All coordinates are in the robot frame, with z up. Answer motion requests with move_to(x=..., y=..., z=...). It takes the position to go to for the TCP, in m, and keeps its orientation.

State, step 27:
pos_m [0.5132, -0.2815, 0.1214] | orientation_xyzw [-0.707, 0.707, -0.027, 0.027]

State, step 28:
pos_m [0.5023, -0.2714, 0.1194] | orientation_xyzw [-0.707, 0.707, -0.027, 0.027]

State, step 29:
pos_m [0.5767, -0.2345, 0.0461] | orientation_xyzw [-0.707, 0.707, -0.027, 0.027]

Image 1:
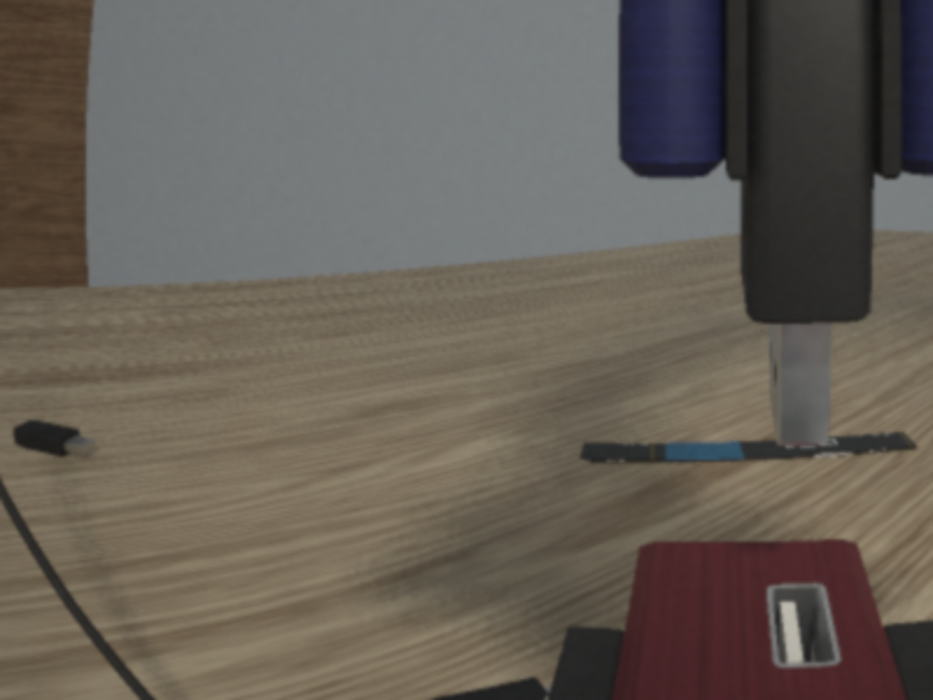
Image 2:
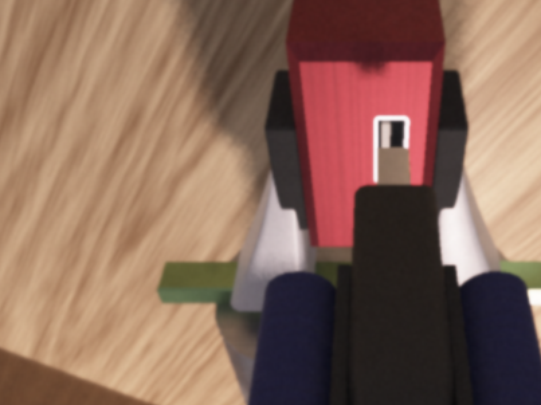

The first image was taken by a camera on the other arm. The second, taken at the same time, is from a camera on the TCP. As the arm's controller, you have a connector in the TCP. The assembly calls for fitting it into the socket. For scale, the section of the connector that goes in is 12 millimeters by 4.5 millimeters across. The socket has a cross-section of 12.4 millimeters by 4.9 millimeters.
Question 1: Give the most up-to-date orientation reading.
[-0.707, 0.707, -0.027, 0.027]
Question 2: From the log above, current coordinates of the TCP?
[0.5767, -0.2345, 0.0461]
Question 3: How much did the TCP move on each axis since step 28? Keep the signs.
[0.0744, 0.0369, -0.0733]
